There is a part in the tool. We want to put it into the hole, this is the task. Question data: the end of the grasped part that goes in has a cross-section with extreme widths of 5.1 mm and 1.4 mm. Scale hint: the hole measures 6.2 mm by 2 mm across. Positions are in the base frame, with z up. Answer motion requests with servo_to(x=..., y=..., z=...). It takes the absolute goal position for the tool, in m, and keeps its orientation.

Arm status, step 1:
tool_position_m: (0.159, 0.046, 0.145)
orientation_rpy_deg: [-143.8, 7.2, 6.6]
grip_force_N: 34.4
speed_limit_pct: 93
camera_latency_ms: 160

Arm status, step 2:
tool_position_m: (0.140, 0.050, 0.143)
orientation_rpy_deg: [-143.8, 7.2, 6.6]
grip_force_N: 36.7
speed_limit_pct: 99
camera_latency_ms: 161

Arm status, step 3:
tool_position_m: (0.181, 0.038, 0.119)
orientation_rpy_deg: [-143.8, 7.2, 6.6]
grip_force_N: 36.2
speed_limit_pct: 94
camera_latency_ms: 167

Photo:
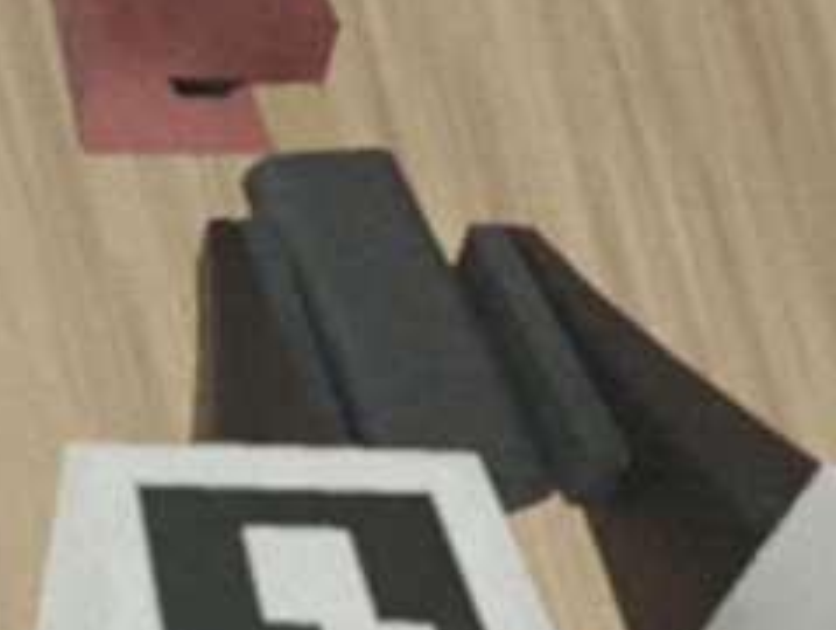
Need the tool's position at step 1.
(0.159, 0.046, 0.145)
